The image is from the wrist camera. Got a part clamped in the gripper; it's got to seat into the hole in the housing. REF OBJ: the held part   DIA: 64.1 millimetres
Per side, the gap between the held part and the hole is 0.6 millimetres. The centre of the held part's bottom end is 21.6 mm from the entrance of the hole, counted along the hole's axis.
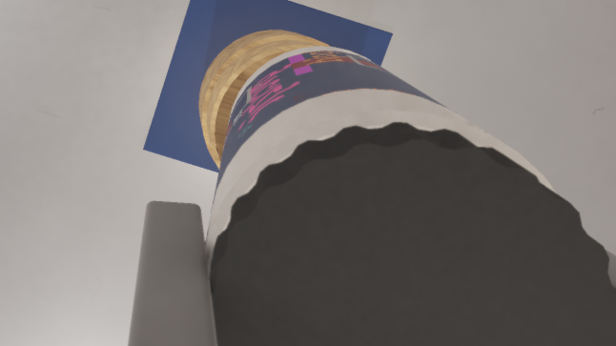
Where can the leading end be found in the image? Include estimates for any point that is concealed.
(317, 134)

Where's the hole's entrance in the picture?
(297, 131)

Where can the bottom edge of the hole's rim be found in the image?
(294, 210)

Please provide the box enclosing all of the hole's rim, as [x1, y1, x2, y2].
[215, 50, 379, 209]

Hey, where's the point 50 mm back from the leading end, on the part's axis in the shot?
(334, 174)

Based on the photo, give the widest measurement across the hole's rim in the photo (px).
166 px

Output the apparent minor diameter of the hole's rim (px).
158 px

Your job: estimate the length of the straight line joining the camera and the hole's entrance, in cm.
25.3 cm

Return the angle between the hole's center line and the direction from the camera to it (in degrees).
17°

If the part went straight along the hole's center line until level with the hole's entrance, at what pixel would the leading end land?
(304, 121)

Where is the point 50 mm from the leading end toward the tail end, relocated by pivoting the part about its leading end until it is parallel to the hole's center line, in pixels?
(357, 174)

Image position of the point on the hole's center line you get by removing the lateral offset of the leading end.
(308, 144)

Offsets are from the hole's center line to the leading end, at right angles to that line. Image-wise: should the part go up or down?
Down

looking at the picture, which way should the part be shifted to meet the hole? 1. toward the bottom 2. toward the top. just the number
1

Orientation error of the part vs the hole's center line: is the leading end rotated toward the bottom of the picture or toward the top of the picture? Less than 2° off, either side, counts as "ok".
ok

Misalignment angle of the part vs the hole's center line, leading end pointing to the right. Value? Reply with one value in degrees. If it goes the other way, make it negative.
7

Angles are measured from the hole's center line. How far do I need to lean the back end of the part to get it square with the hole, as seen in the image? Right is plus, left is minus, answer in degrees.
7°

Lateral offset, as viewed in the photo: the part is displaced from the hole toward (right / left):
Right

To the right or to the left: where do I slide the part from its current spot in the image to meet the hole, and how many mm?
To the left, 2.9 mm
